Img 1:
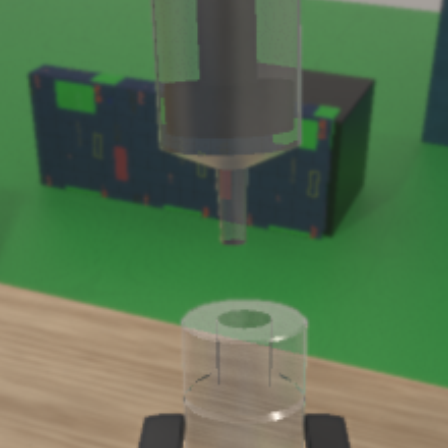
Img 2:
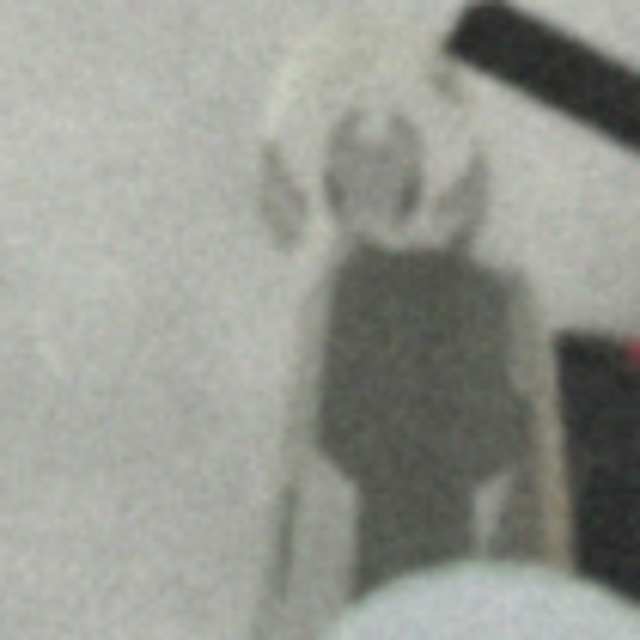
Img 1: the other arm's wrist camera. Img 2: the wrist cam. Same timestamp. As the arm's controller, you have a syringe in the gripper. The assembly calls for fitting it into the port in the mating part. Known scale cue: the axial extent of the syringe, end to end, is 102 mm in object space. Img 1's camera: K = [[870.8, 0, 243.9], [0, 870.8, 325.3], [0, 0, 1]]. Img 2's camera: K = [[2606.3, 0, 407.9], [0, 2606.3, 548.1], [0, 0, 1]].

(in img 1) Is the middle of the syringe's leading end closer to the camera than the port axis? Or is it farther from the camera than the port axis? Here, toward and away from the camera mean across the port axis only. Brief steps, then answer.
Img 1: tip at [233, 242], port at [244, 318]
Img 2: tip at [423, 285], port at [373, 189]
Let g be the gap along the axis, d the offset away from img 1's camera, and s the offset to the right in img 1
s ≈ -1.5 mm
In img 1 it looks 10.6 mm out along the axis: 0.94 g + 0.34 d = 10.6
In img 2 it looks 4.0 mm across the axis (right is positive): -0.9 d + 0.44 s = 4.0
Solving: g = 13.1 mm, d = -5.2 mm
Answer: closer
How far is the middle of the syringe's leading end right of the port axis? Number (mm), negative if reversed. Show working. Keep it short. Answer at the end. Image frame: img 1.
Tip at [233, 242], port at [244, 318]
Gap along the axis ≈ 13.1 mm
Pushed straight in, it lands at [234, 331]
Its miss has a component of 10.2 px left
Scale that way ≈ 6.8 px/mm
Offset = 10.2 / 6.8 = 1.5 mm
Answer: -1.5
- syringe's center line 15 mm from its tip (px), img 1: [230, 132]
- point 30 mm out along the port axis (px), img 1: [244, 114]
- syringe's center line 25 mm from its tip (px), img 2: [419, 412]
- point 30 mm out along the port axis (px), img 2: [369, 312]
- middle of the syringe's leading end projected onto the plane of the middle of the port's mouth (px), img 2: [421, 233]
